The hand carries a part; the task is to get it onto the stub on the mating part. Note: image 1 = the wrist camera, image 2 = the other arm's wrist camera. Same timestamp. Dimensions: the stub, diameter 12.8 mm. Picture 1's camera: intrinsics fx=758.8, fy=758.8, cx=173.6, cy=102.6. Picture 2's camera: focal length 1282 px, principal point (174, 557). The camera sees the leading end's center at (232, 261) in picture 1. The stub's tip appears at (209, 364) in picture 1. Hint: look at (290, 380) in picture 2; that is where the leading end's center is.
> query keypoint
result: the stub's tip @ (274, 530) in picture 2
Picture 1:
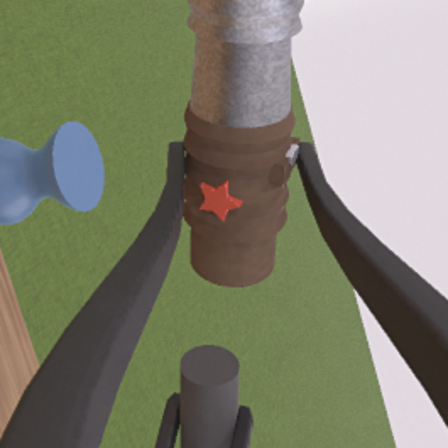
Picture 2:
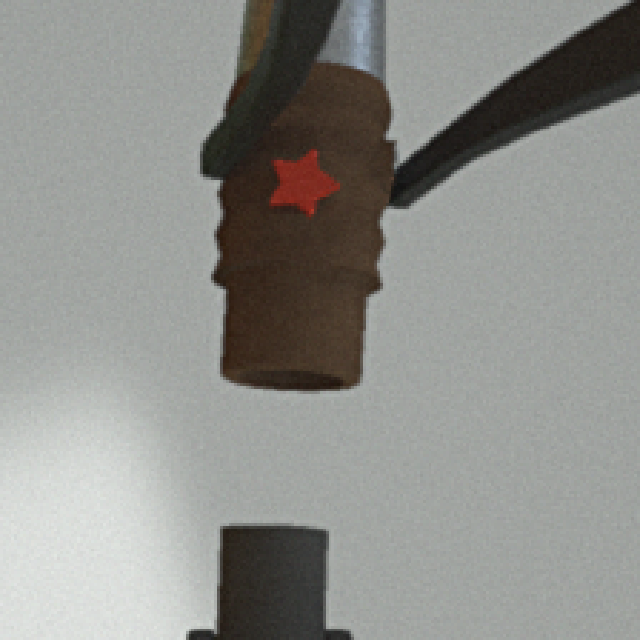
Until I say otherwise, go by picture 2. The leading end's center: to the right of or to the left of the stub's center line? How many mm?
1.3 mm right

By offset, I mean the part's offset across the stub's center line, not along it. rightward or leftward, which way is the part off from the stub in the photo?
rightward

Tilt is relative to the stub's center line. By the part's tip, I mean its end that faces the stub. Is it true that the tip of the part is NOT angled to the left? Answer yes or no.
no

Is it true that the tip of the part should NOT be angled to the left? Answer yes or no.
yes

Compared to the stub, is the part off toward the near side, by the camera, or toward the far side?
Toward the far side, 9.8 mm.

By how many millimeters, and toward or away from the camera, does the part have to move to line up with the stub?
9.8 mm toward the camera.

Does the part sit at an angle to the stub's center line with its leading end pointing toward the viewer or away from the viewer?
away

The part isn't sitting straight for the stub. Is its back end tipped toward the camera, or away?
Toward
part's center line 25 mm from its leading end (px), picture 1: (237, 159)
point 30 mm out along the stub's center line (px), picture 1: (212, 244)
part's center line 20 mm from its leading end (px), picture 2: (300, 225)
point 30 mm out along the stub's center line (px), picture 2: (283, 282)
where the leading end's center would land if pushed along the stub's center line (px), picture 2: (284, 538)
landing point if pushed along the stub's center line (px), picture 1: (229, 338)
